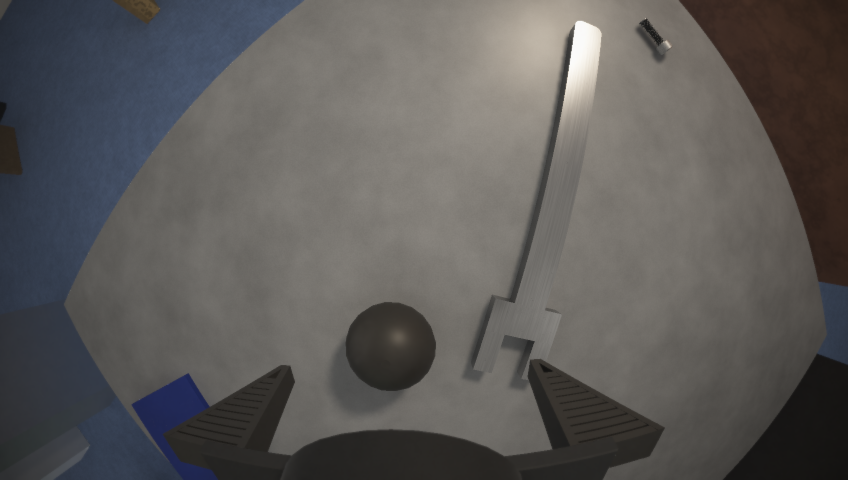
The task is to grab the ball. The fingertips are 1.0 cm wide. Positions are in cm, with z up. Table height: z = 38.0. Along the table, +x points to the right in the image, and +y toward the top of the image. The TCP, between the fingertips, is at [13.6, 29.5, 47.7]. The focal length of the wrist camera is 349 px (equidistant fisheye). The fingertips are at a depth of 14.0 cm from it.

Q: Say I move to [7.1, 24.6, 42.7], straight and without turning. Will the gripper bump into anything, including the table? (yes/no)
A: no

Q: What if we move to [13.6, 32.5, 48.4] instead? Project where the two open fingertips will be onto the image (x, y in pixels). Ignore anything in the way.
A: [279, 314] and [539, 305]

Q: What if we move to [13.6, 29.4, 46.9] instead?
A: [298, 369] and [524, 364]

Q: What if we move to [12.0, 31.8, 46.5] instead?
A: [267, 315] and [491, 311]

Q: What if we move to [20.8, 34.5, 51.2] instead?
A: [469, 278] and [722, 258]
